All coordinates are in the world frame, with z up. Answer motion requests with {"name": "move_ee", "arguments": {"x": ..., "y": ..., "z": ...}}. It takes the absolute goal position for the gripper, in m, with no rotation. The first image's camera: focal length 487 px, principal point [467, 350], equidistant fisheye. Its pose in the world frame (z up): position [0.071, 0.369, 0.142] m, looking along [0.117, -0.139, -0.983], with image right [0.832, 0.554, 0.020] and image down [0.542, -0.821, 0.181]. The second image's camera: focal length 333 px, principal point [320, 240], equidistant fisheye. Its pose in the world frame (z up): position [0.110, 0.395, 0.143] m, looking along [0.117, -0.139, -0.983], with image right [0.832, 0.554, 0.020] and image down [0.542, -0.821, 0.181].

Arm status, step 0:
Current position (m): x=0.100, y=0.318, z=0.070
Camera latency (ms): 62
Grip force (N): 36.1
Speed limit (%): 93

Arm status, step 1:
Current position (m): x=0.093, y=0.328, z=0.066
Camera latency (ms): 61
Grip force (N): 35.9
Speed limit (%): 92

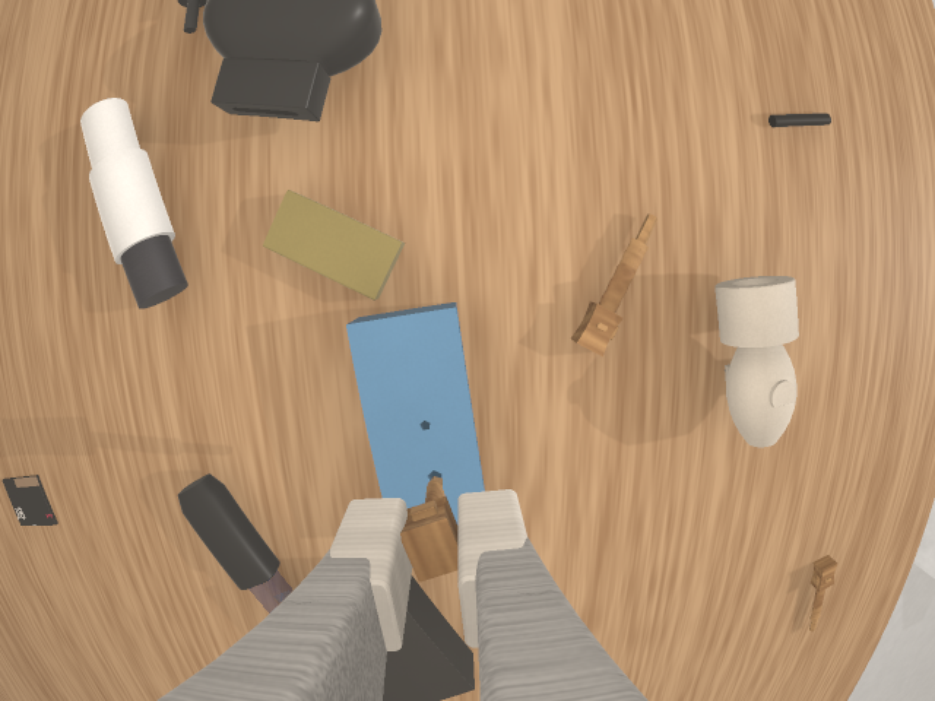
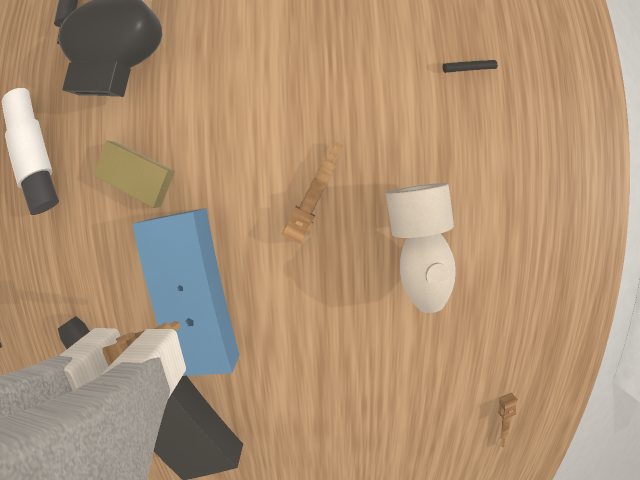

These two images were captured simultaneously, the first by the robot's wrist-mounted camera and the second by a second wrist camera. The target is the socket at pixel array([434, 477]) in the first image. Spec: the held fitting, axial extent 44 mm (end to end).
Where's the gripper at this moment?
x=0.093, y=0.328, z=0.066
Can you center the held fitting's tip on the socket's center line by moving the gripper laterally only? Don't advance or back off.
{"name": "move_ee", "arguments": {"x": 0.095, "y": 0.322, "z": 0.066}}
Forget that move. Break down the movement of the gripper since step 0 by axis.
x=-0.007, y=0.010, z=-0.004
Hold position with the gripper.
{"name": "move_ee", "arguments": {"x": 0.093, "y": 0.328, "z": 0.066}}
